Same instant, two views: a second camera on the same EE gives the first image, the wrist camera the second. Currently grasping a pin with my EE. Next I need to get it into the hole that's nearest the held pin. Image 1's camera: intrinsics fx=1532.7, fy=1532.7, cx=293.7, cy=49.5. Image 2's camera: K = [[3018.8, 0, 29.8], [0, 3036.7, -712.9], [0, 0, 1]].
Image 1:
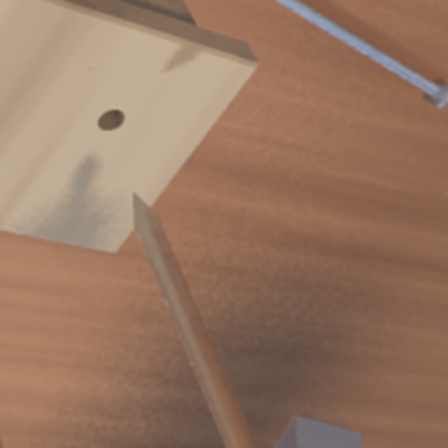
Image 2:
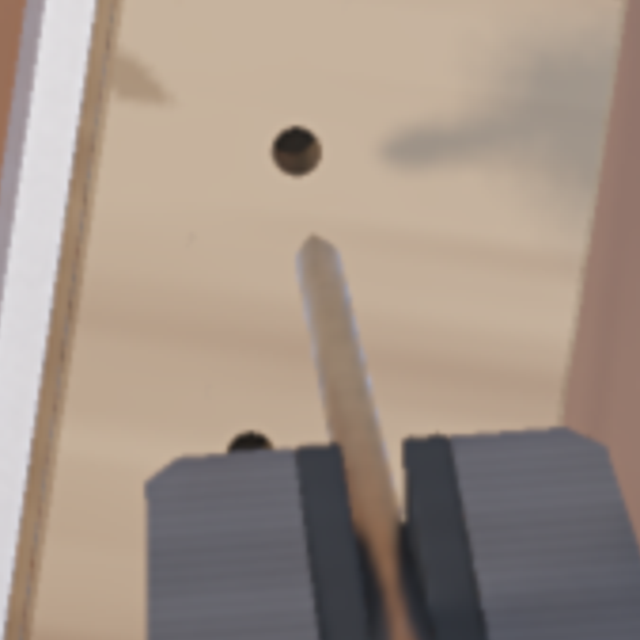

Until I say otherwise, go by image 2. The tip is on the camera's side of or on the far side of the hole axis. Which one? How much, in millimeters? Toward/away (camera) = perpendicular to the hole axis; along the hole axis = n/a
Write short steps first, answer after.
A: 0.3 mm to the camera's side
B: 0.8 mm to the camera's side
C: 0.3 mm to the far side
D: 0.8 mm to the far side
Image 2: tip at (312, 237), hole at (296, 151)
Image 1: tip at (134, 193), hole at (111, 120)
Let g be the gap along the axis, d the offset away from image 2's camera, and s the offset to the right in image 2
s ≈ -0.1 mm
In image 2 it looks 4.1 mm out along the axis: 0.33 g + 0.95 d = 4.1
In image 1 it looks 6.9 mm out along the axis: 0.72 g - 0.34 d + 0.6 s = 6.9
Solving: g = 10.1 mm, d = 0.8 mm
Answer: D
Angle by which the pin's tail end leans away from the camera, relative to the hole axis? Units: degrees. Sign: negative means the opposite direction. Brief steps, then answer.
Tip at (312, 237)
30 mm back along its center line: (372, 512)
If it were straight, that would be at (369, 511)
The difference has a component of 1.9 px away from the camera
At about 24.8 px/mm, that's 1.9 / 24.8 = 0.1 mm
Its tail end leans asin(0.1 / 30) = 0° that way
Answer: 0
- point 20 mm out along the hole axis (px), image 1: (178, 274)
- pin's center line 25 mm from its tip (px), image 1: (228, 415)
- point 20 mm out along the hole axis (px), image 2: (326, 296)
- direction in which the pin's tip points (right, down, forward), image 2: [0.01, -0.05, 1.00]
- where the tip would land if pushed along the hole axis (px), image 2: (298, 168)
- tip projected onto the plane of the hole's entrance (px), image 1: (102, 119)
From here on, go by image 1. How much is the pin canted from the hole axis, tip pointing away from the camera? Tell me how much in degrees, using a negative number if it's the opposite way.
0
